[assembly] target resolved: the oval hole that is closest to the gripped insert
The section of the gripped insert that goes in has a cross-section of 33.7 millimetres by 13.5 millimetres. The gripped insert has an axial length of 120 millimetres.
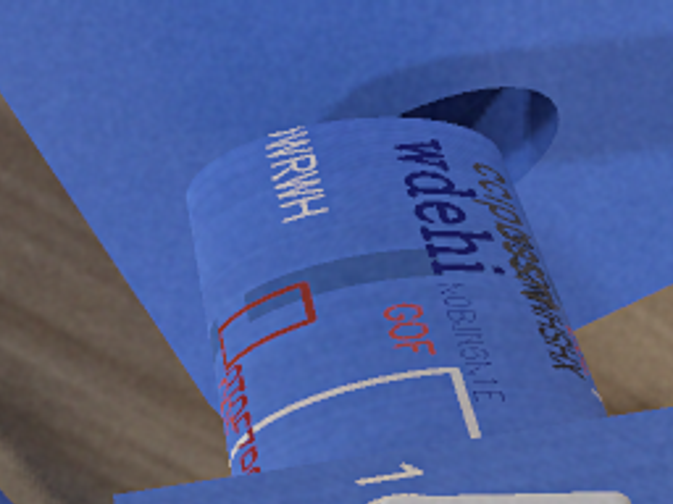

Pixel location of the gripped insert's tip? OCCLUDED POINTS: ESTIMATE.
(345, 174)
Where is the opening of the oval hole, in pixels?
(420, 173)
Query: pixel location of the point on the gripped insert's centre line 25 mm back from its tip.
(380, 295)
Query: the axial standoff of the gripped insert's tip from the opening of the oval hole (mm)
10.4
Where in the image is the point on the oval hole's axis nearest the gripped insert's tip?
(432, 213)
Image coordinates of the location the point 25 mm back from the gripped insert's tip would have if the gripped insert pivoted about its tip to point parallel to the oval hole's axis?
(373, 282)
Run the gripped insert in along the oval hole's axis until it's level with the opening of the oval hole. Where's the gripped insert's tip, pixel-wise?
(335, 135)
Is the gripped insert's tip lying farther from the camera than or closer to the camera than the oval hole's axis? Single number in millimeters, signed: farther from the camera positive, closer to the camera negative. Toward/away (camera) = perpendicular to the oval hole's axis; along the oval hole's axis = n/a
-6.7
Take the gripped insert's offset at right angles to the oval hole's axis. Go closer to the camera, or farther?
Farther.
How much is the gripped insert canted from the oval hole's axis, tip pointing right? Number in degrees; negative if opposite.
-0.6
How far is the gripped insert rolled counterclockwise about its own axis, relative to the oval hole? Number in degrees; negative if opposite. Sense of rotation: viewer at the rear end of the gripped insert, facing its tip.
-19.4
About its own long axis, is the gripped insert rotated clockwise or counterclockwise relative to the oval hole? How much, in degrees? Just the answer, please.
19.4° clockwise
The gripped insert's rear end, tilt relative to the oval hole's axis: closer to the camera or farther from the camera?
Farther
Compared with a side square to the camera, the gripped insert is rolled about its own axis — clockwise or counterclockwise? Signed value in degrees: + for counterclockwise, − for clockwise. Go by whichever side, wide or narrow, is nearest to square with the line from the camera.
-7.0
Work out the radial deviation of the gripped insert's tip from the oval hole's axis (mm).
10.4
